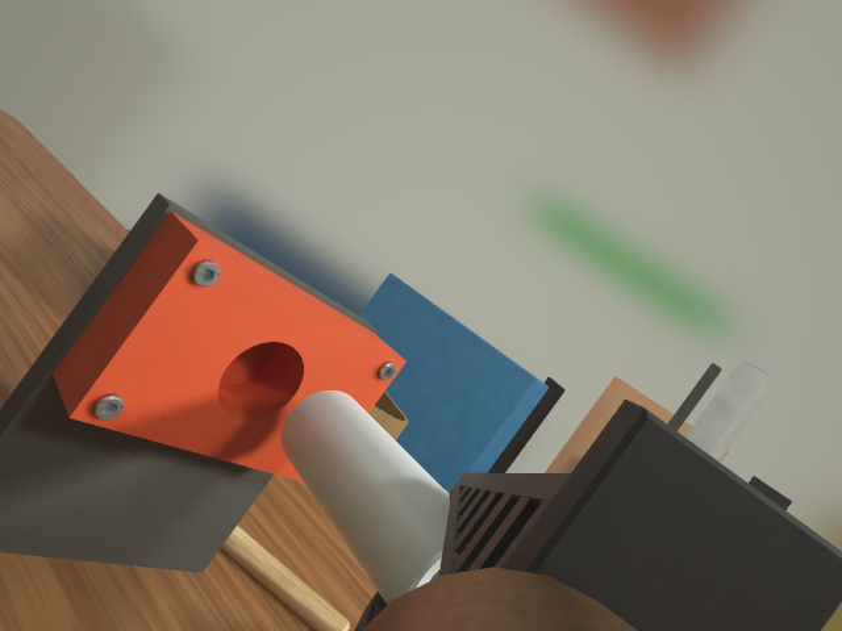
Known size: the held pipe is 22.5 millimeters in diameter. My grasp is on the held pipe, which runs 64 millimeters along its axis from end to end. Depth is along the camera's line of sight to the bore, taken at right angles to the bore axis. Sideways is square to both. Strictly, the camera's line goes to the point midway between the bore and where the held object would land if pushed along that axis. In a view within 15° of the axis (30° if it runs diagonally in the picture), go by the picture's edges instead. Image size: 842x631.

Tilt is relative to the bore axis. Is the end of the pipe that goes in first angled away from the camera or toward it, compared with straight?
away

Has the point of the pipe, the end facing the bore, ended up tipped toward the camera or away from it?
Away from it

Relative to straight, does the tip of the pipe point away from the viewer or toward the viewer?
away

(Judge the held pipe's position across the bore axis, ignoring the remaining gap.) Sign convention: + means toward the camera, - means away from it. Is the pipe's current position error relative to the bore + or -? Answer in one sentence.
The error is -.

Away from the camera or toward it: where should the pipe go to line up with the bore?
Toward it

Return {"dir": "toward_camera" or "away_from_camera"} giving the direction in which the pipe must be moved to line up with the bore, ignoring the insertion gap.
{"dir": "toward_camera"}

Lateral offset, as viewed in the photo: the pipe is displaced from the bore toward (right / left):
Right
